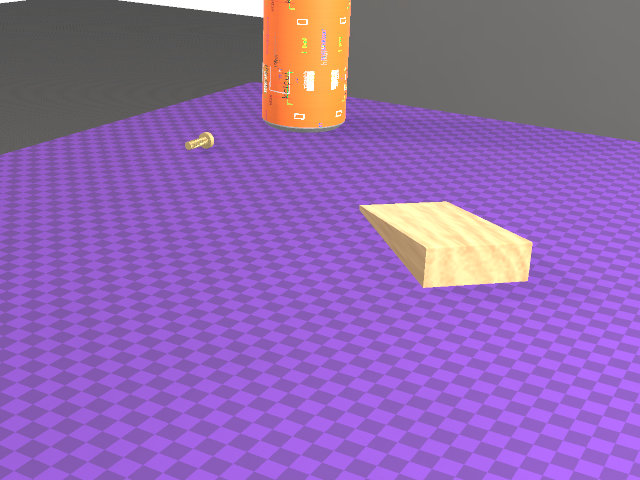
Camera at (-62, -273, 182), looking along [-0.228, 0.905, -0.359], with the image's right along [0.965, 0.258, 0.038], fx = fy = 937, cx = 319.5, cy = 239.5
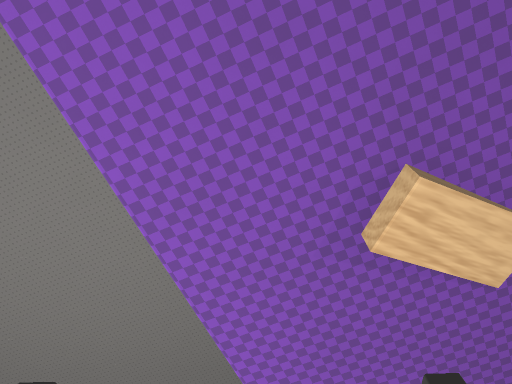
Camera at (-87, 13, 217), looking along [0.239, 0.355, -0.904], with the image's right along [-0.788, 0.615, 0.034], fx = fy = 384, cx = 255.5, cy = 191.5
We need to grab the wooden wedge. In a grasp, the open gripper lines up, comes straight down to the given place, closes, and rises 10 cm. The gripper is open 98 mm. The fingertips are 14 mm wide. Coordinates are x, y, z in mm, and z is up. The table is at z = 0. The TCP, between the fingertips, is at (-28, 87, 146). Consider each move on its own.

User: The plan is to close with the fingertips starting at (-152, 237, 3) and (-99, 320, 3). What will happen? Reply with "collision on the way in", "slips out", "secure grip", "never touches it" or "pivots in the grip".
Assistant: collision on the way in

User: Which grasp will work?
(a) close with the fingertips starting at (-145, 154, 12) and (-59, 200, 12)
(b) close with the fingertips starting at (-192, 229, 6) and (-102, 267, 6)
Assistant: (a)

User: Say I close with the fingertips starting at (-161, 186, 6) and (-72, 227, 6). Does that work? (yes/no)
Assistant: yes

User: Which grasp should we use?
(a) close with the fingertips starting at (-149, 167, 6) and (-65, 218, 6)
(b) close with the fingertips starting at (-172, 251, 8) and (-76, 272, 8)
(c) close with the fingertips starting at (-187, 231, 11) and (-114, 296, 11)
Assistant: (a)

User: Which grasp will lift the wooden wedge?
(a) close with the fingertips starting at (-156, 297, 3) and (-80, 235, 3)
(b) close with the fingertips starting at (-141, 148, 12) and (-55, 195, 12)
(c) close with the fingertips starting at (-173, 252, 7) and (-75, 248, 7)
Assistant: (b)

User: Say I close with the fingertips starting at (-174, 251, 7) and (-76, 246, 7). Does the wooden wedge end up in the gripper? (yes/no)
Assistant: no

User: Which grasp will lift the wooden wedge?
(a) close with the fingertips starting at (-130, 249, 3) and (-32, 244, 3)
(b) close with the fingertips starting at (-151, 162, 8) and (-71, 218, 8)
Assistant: (b)
